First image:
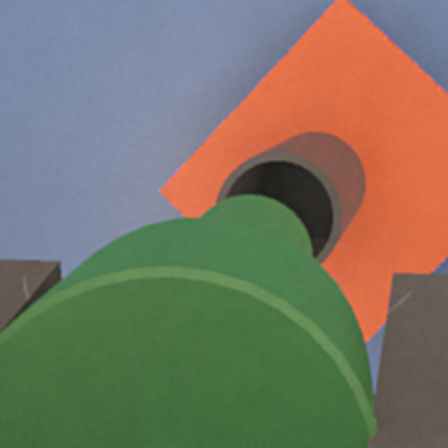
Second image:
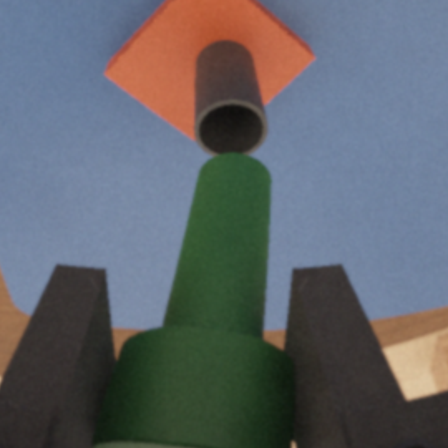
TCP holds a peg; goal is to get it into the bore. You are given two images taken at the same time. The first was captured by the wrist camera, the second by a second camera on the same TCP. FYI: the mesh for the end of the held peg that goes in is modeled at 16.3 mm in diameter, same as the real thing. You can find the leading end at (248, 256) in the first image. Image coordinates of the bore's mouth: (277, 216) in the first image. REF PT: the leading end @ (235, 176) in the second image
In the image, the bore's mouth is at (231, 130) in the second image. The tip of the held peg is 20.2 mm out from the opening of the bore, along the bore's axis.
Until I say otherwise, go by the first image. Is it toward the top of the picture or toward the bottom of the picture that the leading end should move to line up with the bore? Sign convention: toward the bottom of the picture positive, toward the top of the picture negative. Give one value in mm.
-1.6
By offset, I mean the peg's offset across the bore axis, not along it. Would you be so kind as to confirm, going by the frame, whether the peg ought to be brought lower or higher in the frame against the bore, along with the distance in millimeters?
Higher, 1.6 mm
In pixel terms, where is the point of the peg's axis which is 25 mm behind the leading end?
(229, 309)
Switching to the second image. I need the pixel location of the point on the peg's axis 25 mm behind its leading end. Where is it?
(223, 261)
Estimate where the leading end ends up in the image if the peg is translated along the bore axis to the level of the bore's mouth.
(230, 125)
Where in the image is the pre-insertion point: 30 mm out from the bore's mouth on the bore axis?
(239, 211)
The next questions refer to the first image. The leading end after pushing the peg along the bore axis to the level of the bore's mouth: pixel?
(279, 227)
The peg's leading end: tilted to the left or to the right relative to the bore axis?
Left
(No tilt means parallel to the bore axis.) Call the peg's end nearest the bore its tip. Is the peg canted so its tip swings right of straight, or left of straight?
Left
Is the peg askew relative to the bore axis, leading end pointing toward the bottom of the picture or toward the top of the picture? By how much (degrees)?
0°
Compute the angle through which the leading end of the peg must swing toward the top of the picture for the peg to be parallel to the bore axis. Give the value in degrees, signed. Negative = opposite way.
0
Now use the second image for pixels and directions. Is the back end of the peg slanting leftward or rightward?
It slants leftward.
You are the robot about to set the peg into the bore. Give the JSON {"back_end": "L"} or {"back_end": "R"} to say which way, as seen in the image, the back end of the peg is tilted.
{"back_end": "L"}
